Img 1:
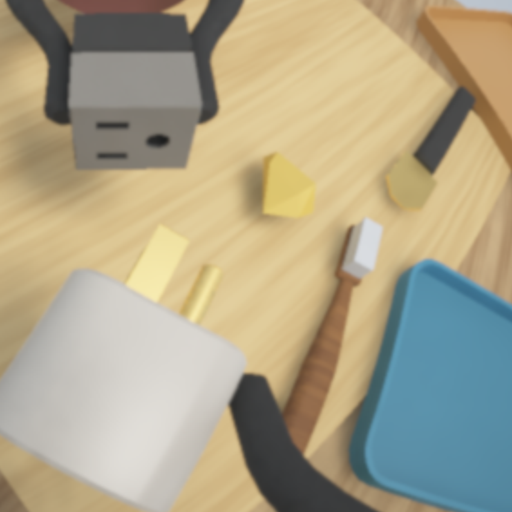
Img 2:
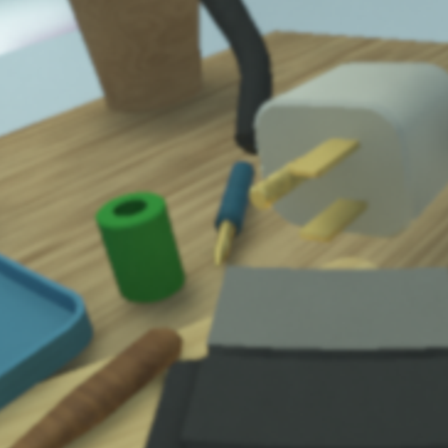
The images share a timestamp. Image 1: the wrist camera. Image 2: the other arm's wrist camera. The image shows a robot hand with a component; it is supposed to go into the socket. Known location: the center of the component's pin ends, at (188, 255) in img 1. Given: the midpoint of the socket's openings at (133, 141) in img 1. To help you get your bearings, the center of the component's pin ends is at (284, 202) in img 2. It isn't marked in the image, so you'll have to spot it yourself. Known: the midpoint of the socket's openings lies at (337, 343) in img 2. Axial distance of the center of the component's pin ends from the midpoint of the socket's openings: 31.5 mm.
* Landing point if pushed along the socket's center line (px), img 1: (176, 126)
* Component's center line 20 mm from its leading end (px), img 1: (141, 342)

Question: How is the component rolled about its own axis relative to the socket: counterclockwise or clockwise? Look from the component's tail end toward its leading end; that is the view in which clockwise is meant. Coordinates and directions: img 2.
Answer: Clockwise

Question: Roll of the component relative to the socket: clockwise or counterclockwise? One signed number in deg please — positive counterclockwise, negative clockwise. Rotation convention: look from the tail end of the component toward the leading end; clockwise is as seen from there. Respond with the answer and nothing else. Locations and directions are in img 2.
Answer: -9

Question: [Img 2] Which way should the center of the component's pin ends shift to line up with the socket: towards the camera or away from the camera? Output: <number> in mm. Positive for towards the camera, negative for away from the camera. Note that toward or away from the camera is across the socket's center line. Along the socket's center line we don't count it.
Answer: -5.1
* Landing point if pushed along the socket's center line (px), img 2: (267, 310)
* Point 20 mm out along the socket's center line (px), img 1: (136, 216)
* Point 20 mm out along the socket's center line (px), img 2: (337, 266)
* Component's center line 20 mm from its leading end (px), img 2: (339, 162)
